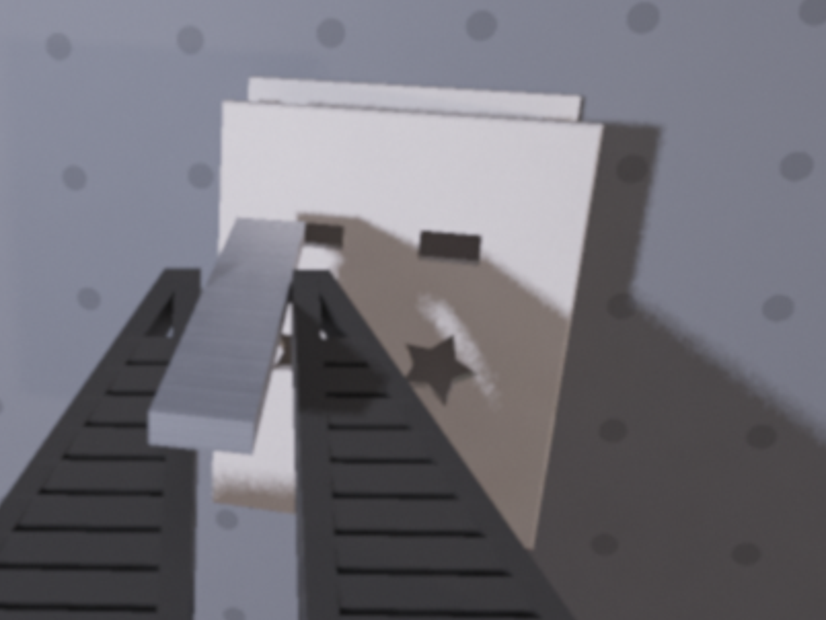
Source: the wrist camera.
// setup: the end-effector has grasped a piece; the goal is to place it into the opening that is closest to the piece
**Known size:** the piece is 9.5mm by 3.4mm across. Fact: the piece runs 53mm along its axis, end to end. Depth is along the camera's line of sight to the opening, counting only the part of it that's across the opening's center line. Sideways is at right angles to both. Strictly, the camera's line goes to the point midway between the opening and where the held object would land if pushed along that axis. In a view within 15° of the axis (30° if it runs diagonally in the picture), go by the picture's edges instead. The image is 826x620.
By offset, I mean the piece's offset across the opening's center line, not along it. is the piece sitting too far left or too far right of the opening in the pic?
too far left
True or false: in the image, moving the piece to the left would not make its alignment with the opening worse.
False
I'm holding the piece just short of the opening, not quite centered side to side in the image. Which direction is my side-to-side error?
Leftward.
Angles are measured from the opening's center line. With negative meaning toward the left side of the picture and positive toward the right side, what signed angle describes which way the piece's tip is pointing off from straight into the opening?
-3°
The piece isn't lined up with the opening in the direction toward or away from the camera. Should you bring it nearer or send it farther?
Farther
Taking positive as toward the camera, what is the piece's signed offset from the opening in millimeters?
+2.8 mm
